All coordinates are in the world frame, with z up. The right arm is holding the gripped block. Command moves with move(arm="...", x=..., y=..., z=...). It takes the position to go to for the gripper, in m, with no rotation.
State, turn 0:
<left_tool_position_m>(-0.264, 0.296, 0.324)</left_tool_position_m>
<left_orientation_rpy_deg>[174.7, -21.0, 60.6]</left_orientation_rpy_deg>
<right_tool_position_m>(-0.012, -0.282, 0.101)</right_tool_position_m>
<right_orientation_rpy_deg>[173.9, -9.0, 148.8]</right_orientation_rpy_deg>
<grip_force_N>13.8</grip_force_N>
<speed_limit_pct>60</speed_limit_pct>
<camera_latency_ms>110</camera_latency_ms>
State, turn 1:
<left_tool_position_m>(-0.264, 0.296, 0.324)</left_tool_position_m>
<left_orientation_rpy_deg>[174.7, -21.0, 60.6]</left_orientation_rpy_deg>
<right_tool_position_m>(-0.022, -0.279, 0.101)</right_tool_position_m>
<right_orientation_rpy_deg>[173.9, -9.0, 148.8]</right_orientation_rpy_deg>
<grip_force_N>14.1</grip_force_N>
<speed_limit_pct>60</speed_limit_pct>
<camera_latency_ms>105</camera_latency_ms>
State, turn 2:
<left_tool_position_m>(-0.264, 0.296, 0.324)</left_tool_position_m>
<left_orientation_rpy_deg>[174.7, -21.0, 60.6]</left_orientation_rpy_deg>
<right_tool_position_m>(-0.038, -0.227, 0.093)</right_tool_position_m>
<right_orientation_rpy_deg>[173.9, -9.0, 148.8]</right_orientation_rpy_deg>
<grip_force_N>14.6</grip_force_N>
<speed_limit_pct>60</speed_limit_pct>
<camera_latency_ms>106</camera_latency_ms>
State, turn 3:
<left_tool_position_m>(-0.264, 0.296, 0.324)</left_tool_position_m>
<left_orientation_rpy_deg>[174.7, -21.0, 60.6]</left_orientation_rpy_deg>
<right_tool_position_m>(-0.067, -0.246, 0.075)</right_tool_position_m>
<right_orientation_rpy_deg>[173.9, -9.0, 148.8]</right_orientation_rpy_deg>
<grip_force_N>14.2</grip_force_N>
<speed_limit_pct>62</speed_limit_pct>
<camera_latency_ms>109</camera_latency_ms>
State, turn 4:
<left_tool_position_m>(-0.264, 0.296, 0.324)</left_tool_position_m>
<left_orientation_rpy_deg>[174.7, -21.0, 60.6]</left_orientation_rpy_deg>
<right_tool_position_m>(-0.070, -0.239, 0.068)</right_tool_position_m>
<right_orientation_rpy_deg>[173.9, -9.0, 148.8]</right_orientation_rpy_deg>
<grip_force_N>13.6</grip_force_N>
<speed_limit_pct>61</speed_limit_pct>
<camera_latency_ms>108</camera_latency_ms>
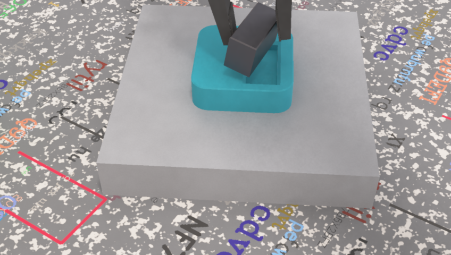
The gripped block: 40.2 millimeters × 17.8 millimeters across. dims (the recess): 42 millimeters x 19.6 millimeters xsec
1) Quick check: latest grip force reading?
13.6 N
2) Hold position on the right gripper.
move(arm="right", x=-0.070, y=-0.239, z=0.068)
